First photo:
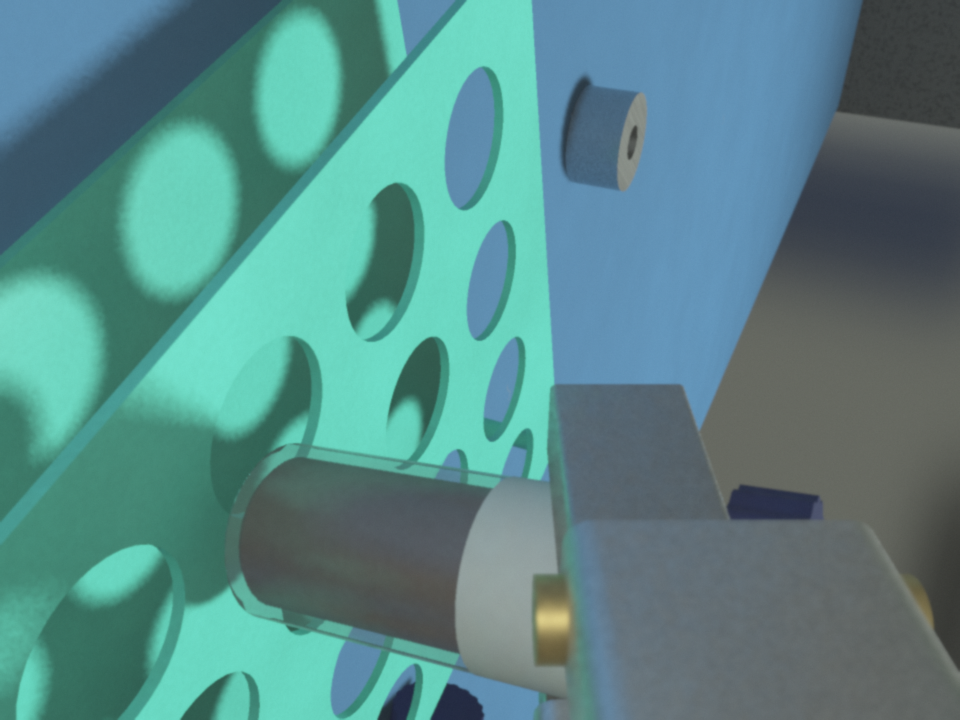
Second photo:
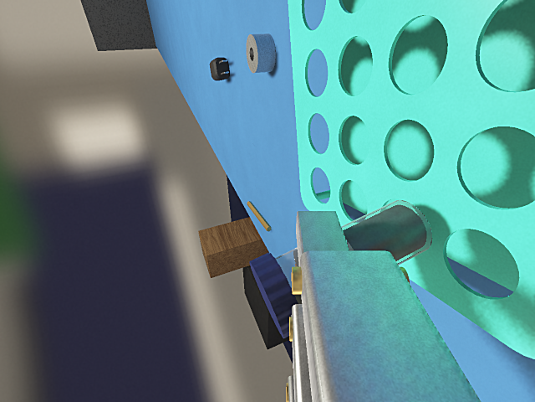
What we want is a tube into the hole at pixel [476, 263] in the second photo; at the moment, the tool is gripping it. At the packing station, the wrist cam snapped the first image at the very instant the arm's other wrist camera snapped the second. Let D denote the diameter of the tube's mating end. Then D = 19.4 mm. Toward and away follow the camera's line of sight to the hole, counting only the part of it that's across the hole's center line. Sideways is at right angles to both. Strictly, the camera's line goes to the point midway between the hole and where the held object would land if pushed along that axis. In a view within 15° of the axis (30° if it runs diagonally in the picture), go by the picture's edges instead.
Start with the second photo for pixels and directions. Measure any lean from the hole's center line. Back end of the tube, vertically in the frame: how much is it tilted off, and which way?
5°, down
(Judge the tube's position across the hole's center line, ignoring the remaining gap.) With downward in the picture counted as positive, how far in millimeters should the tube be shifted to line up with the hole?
+18.4 mm
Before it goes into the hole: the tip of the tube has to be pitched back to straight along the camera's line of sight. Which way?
Away from the lens
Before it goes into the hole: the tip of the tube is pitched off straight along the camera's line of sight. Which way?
Toward the lens
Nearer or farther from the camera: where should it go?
nearer
